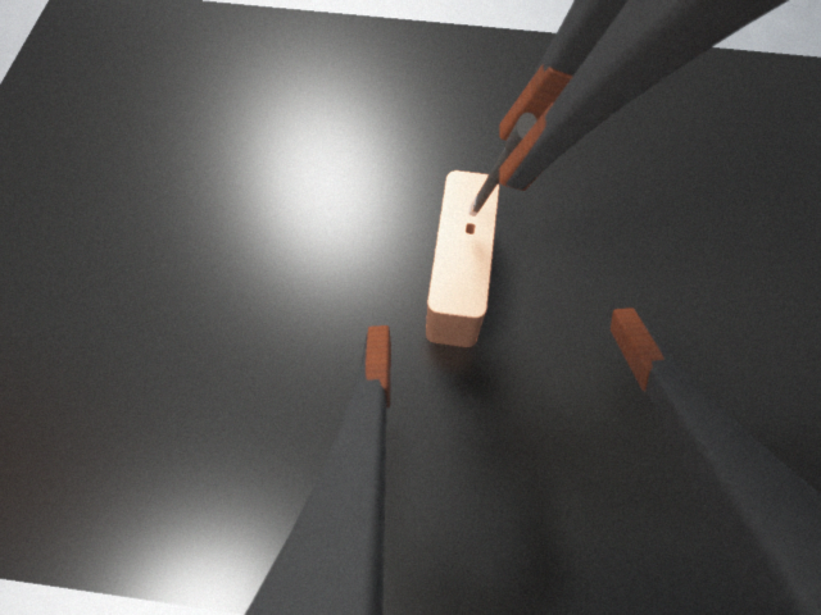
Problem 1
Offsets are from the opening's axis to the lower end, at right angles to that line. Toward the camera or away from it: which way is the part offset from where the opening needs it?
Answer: Away
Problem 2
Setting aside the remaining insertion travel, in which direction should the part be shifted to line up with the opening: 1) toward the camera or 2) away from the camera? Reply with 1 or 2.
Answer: 1
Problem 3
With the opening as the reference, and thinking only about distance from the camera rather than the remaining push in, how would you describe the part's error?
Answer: Further from the camera than the target
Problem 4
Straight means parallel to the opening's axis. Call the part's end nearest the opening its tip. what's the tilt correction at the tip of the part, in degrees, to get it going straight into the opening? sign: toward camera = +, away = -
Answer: +14°
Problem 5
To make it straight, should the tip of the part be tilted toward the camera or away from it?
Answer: The tip should be tilted 14° toward the camera.
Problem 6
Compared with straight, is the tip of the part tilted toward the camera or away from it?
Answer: The tip is tilted 14° away from the camera.
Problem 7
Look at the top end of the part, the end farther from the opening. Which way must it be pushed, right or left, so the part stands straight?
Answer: Left
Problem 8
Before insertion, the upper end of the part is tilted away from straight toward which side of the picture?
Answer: Right
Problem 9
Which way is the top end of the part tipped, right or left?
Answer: It's tipped right.
